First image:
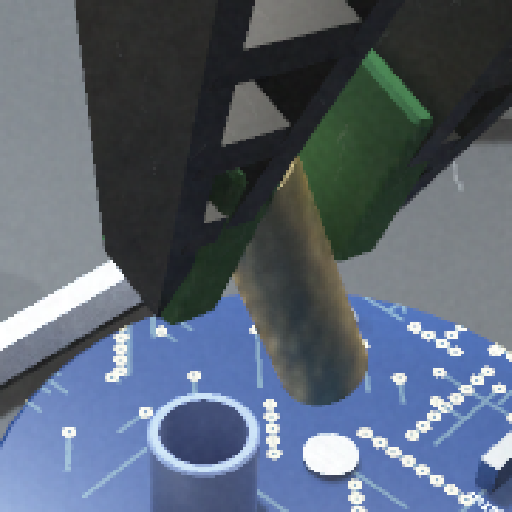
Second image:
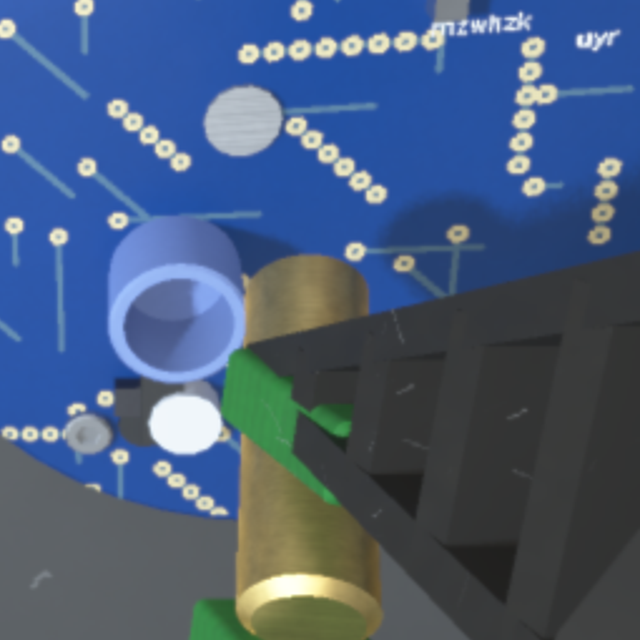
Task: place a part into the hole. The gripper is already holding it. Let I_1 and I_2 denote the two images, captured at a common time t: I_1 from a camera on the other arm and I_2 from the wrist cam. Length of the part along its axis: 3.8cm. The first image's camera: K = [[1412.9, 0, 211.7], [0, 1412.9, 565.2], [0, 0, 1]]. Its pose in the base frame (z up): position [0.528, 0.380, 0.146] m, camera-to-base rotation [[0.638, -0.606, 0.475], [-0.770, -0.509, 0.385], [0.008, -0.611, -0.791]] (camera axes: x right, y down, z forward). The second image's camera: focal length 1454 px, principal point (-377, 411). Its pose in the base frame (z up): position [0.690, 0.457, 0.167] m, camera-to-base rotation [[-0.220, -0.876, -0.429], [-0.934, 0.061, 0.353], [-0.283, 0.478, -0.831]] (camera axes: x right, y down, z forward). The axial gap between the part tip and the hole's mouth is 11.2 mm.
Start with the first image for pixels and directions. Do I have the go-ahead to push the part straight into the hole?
No. Swing the part's back end 16 deg right and 13 deg away from the camera, pivoting on its tip. Shift the part 14.0 mm left. Then slide it straight in.
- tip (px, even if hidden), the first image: (325, 371)
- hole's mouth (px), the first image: (203, 431)
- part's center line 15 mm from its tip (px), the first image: (295, 296)
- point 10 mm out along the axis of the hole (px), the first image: (204, 372)
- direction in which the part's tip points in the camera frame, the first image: [0.28, 0.41, 0.87]
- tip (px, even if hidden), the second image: (305, 287)
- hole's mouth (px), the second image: (178, 326)
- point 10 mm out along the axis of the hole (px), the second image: (181, 369)
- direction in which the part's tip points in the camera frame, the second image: [0.28, -0.75, 0.60]
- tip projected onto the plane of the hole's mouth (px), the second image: (293, 242)
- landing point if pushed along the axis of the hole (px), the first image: (318, 437)
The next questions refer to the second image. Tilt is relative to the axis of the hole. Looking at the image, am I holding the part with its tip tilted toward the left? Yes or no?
No
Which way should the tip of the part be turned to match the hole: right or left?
Left
